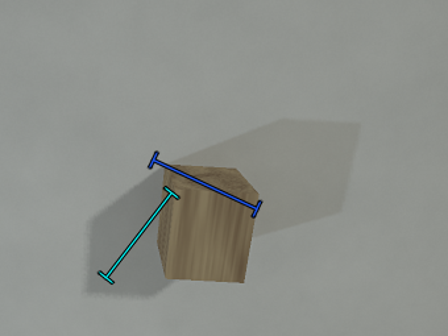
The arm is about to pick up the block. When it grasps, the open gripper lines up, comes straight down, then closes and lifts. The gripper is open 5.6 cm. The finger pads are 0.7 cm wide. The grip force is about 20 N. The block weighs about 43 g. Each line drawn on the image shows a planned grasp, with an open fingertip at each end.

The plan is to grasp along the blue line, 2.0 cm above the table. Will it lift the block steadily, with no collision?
Yes
